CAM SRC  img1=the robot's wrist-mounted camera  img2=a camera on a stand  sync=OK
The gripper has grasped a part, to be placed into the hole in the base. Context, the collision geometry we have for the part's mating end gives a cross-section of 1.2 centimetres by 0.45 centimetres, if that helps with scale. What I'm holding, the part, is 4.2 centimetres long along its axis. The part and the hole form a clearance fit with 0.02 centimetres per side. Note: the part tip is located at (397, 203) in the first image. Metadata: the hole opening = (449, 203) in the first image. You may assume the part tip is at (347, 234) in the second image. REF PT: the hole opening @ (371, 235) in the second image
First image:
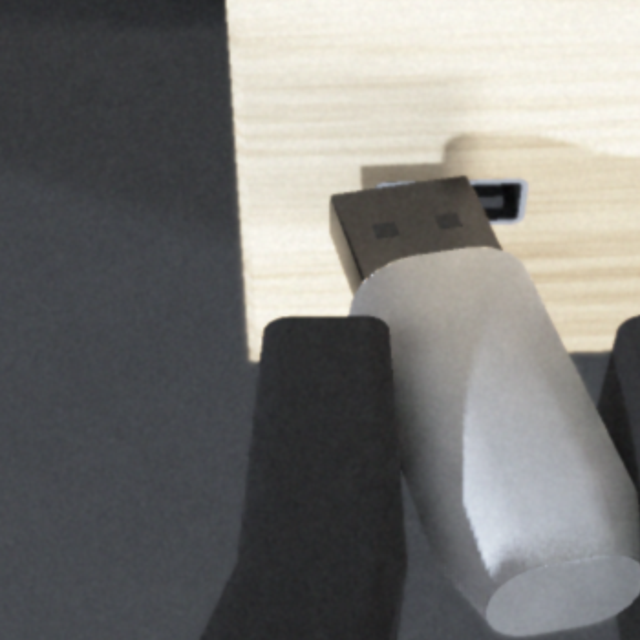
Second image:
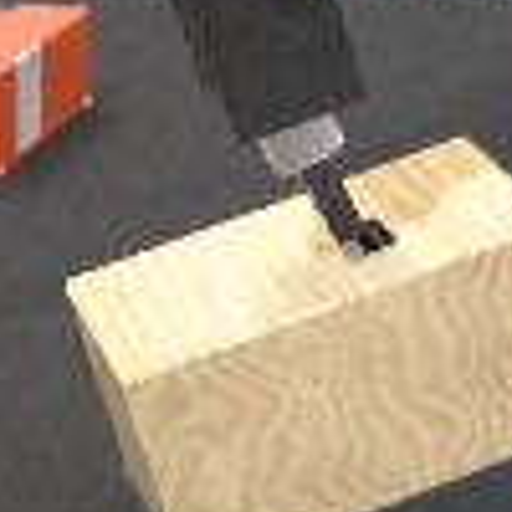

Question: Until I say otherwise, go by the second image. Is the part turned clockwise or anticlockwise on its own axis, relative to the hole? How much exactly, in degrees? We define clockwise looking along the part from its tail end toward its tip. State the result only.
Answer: 2° clockwise

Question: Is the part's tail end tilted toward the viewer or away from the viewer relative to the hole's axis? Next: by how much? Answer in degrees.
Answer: 10° away

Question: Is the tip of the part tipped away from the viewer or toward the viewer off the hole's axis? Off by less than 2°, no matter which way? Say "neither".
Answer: Toward

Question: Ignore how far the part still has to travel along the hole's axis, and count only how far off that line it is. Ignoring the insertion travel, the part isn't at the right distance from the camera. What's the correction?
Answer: Move it farther from the camera.

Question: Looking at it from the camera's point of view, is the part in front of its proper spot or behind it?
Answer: front

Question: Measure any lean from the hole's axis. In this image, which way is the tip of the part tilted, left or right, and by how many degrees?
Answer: Right, 9 degrees

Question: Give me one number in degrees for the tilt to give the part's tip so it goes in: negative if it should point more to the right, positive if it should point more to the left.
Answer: +9°
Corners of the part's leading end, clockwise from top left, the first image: (329, 192), (467, 173), (463, 213), (328, 233)
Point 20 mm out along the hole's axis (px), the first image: (471, 386)
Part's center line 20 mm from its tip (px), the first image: (466, 365)
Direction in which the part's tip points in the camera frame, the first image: [-0.20, -0.66, 0.73]
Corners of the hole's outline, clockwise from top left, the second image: (344, 229), (375, 217), (398, 242), (366, 254)
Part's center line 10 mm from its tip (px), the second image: (316, 170)
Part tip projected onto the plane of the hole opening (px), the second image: (354, 255)
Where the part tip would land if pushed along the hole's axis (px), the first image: (394, 174)
